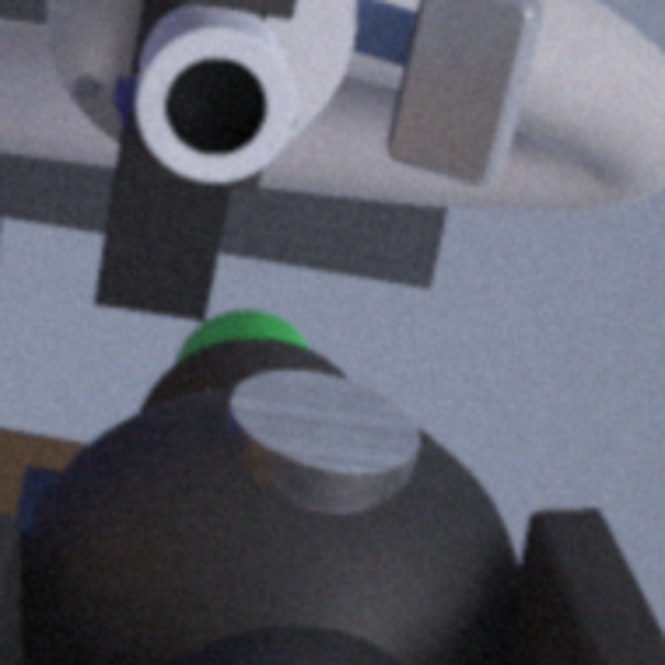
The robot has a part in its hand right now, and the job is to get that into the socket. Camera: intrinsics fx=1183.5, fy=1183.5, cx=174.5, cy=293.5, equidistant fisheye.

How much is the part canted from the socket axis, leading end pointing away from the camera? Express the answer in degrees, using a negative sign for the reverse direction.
0

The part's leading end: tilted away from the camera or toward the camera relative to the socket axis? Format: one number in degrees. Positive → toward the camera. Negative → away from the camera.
0

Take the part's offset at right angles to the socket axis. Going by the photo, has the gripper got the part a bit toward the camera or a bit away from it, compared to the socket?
A bit away from the camera, 12 mm.

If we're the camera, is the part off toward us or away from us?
away from us

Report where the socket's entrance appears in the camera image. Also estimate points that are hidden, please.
(216, 107)

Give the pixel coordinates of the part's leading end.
(243, 369)

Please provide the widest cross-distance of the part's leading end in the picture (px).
132 px

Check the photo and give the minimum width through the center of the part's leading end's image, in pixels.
115 px

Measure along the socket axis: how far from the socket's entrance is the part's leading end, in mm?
56 mm

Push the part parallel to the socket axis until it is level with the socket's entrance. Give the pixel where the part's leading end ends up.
(223, 187)

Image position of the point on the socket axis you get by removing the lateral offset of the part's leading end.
(234, 259)
